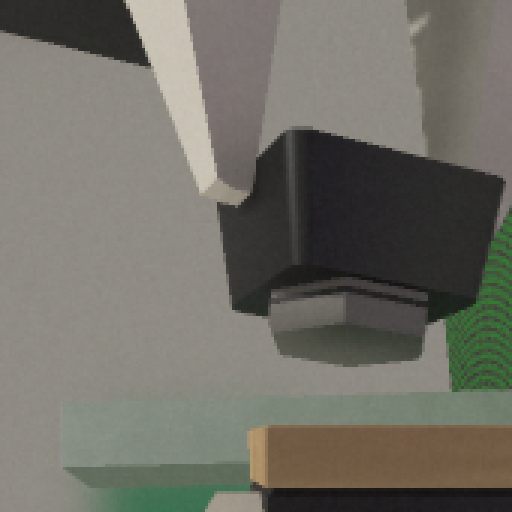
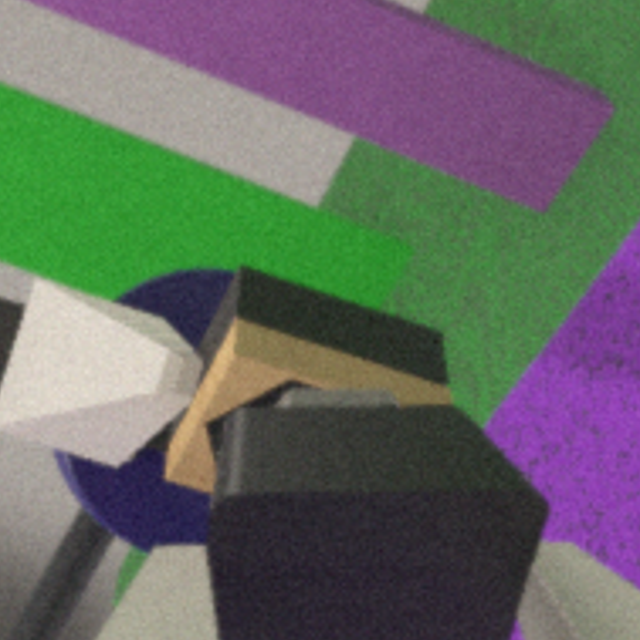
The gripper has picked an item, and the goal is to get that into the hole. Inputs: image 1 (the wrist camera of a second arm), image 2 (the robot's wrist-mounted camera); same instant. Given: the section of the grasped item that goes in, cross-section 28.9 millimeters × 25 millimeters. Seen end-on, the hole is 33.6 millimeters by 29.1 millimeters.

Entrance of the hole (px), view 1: (382, 427)
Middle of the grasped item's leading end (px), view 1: (347, 347)
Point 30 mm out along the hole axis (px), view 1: (377, 230)
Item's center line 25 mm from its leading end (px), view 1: (352, 209)
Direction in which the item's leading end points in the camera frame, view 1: [-0.09, 0.96, -0.27]
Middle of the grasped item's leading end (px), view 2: (329, 453)
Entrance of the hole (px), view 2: (302, 453)
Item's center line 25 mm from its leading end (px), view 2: (360, 577)
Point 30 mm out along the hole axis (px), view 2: (301, 603)
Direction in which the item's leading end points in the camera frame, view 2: [-0.01, -0.59, 0.81]
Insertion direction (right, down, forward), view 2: [0.12, -0.68, 0.72]
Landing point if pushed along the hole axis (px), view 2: (327, 390)
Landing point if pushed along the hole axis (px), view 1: (348, 428)
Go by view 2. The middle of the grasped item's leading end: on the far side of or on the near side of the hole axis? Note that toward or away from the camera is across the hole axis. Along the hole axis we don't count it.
Near side
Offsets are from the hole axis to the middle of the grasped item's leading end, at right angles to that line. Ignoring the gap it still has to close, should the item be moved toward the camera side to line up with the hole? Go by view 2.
No
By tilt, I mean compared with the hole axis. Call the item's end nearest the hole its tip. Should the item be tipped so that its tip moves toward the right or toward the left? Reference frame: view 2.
Its tip should move toward the right.
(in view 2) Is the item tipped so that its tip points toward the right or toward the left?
Its tip points toward the left.
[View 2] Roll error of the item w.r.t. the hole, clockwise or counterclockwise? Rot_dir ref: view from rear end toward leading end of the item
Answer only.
Counterclockwise
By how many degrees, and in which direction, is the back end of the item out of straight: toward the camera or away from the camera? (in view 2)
7°, toward the camera
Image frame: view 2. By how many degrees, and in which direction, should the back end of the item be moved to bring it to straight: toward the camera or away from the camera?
7°, away from the camera
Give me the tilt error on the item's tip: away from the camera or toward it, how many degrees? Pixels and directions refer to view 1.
Toward the camera, 10°
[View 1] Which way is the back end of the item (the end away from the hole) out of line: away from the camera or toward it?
Away from the camera
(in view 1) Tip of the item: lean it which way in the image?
Right
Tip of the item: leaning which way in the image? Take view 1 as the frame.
Left
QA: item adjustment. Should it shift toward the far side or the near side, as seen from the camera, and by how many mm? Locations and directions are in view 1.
Near side, 14.3 mm
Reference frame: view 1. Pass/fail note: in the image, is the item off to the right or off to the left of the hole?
Off to the left
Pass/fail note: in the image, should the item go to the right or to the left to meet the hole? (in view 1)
To the right
